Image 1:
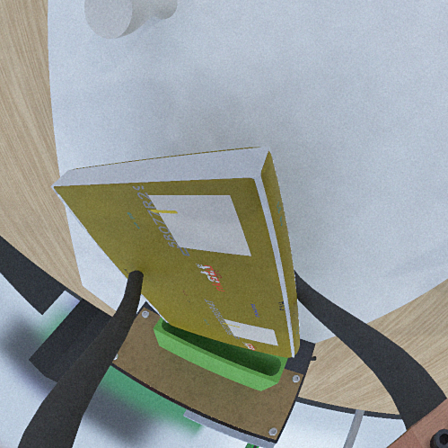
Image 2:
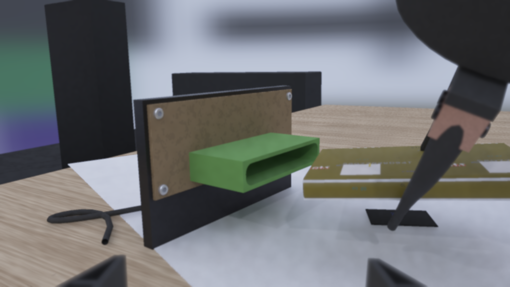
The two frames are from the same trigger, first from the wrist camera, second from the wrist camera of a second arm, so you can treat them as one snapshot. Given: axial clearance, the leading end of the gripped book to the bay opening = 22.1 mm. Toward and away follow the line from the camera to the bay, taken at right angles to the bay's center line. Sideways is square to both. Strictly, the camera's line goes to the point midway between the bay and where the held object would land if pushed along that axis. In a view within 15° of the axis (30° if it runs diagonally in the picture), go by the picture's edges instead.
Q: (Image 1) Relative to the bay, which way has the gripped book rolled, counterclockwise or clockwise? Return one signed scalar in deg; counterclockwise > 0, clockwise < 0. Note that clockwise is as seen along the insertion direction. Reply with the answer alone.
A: +1.0
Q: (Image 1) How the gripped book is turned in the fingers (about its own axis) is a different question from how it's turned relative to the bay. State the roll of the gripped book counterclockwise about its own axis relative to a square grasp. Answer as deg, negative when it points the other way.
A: -33.0
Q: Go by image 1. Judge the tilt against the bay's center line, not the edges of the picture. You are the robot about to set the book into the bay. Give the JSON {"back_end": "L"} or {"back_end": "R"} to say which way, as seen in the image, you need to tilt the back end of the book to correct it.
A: {"back_end": "R"}
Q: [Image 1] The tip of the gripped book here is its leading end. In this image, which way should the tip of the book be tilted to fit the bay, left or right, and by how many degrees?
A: Left, 21.4 degrees
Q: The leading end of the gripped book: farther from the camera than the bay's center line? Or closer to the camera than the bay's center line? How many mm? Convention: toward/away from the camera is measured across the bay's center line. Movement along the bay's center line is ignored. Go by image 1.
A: Farther, 3 mm
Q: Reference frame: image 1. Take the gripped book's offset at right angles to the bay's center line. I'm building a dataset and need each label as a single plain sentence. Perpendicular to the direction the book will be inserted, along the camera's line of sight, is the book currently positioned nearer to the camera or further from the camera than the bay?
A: It is positioned further from the camera.
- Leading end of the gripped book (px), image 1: [228, 333]
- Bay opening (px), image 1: [220, 346]
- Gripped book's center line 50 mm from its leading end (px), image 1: [200, 290]
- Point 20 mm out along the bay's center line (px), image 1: [224, 337]
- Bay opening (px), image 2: [286, 161]
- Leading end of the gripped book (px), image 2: [314, 171]
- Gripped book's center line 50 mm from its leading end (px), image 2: [399, 169]
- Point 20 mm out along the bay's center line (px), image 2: [312, 166]
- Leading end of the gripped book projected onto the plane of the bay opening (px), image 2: [285, 166]
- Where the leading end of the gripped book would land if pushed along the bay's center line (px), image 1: [223, 343]
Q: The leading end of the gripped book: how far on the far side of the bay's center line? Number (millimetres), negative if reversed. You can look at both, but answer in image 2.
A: 0
